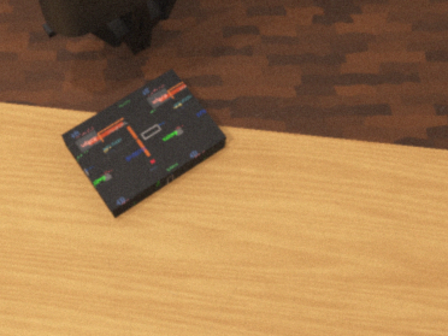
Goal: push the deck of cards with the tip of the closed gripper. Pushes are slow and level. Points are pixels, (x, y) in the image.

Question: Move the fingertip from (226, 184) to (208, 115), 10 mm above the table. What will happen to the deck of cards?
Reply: It slides, and turns counterclockwise by about 30° (seen from above).
